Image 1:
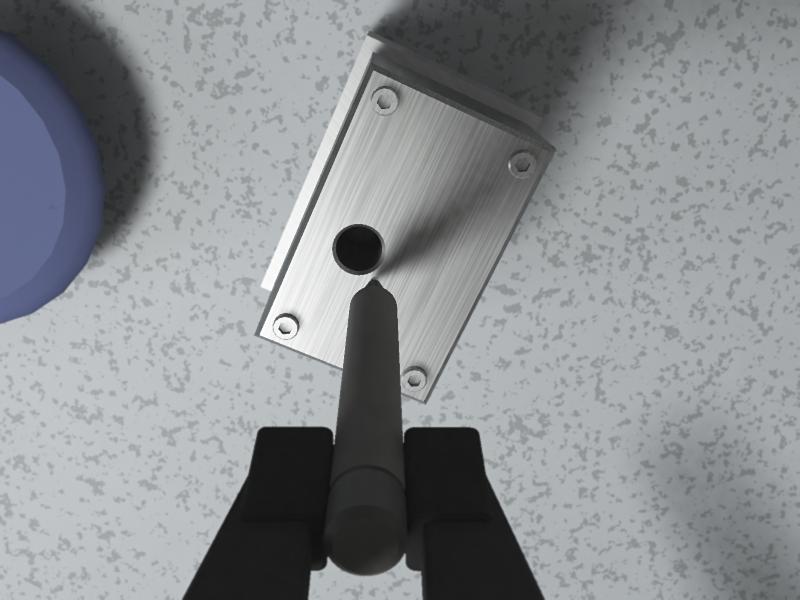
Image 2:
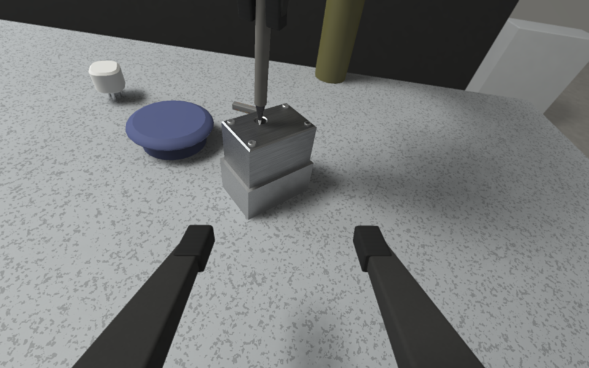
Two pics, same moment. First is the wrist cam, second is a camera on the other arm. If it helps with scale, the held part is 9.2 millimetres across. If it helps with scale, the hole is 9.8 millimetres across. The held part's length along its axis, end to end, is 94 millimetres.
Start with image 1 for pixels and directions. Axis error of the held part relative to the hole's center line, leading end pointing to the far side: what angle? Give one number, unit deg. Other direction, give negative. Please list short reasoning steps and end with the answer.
If it were straight, the held part would be seen about 18° from end-on
It's seen about 18° from end-on
Its back end leans 18 - 18 = 0°
Answer: 0

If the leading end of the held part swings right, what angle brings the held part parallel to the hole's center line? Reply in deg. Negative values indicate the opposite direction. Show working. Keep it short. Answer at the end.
Leading end at (374, 278)
50 mm back along its center line: (371, 376)
If it were straight, that would be at (371, 376)
The difference has a component of 0.1 px left
At about 6.37 px/mm, that's 0.1 / 6.37 = 0.0 mm
Its back end leans asin(0.0 / 50) = 0° that way
Answer: 0

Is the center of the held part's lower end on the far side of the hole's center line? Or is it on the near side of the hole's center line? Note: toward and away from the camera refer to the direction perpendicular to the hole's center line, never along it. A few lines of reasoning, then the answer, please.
Image 1: leading end at (374, 278), hole at (358, 249)
Image 2: leading end at (259, 124), hole at (260, 120)
Let g be the gap along the axis, d the offset away from image 1's camera, and s the offset to the right in image 1
s ≈ 3.7 mm
In image 1 it looks 5.8 mm out along the axis: 0.28 g + 0.96 d - 0.04 s = 5.8
In image 2 it looks -3.6 mm out along the axis: 0.83 g - 0.45 d - 0.32 s = -3.6
Solving: g = 0.4 mm, d = 6.1 mm
Answer: far side
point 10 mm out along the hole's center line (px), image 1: (357, 263)
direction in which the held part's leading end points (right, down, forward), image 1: [-0.02, -0.33, 0.94]
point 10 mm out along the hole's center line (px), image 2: (261, 109)
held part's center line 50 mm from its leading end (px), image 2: (261, 60)
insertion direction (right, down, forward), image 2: [-0.12, 0.69, 0.72]
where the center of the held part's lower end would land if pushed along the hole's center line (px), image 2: (259, 125)
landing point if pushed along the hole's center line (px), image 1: (374, 278)
